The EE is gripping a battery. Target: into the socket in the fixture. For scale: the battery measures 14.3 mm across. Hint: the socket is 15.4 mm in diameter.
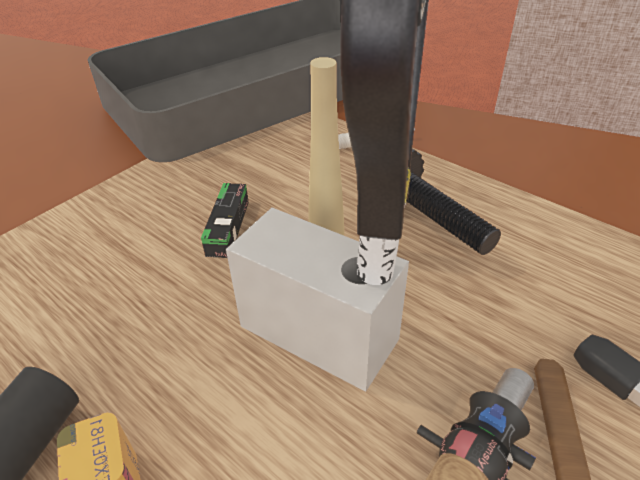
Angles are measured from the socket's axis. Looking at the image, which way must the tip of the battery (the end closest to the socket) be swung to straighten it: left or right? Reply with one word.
right
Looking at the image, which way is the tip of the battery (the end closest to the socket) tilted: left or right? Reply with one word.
left
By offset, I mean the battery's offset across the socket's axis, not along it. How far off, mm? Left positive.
-6 mm
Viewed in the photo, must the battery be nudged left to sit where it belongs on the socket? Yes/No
Yes
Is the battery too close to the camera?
Yes.
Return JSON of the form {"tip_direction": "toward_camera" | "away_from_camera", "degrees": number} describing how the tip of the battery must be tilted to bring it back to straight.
{"tip_direction": "toward_camera", "degrees": 4.5}
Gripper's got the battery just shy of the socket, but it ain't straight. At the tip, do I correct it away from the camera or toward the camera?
Toward
